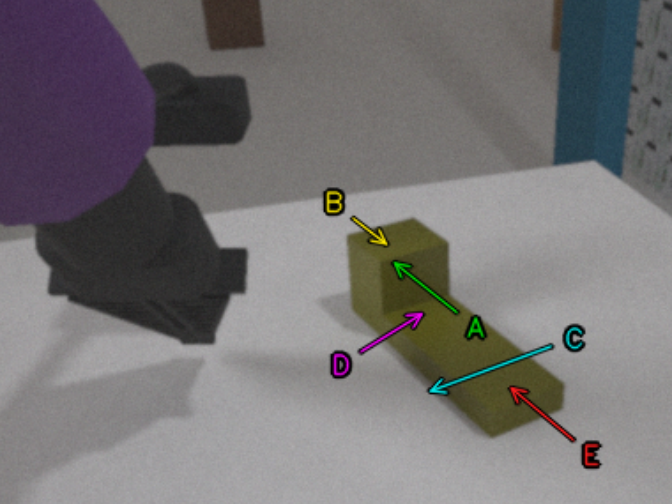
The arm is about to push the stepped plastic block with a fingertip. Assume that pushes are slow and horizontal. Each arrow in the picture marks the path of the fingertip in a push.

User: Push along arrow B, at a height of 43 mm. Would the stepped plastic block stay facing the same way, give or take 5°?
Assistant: Yes.
